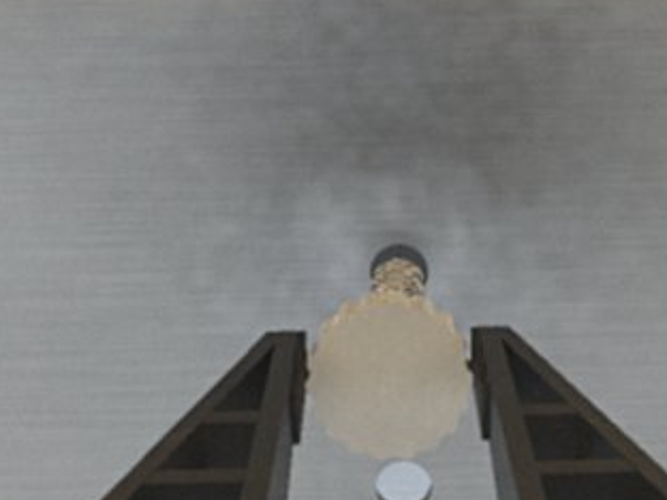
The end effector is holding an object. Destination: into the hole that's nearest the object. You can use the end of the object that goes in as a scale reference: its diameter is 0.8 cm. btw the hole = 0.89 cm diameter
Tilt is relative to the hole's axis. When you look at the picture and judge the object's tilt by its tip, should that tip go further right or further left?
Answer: The tip should go further left.
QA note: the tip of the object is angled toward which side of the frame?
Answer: Right
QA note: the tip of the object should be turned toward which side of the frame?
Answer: Left
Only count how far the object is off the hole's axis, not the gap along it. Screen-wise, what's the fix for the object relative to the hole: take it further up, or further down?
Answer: Take it further up on the screen.
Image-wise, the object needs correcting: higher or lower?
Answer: Higher
